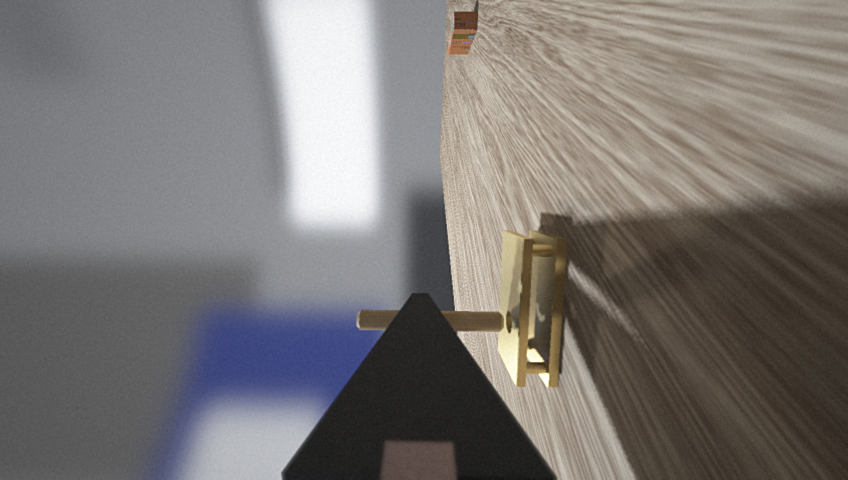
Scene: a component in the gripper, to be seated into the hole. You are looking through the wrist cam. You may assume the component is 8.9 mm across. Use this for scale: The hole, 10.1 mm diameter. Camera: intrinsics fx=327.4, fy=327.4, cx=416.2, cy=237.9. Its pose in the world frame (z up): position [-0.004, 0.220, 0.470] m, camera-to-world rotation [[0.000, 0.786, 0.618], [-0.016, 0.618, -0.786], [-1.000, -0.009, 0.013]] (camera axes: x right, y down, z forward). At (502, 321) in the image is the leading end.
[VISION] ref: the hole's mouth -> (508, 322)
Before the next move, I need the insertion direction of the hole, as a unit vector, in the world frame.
[0.00, 0.00, -1.00]

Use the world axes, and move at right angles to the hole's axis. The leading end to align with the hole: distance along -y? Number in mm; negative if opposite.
0.0

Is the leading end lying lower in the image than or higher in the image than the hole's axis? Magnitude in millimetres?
0.0 mm

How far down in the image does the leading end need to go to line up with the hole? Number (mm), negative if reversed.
0.0

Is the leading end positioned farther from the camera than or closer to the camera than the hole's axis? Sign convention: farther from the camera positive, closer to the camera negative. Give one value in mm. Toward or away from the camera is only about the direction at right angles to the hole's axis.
0.0

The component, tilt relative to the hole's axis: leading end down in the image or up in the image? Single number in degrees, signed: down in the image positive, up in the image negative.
0.2

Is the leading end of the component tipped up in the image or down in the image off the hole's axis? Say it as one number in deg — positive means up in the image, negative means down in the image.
-0.2
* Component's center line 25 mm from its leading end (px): (447, 321)
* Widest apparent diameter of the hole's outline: 23 px
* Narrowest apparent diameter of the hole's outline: 6 px
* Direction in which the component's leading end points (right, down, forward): [1.00, 0.01, -0.01]
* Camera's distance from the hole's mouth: 15.8 cm
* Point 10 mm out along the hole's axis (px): (486, 321)
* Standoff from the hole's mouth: 2.8 mm
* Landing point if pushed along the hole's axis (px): (508, 321)
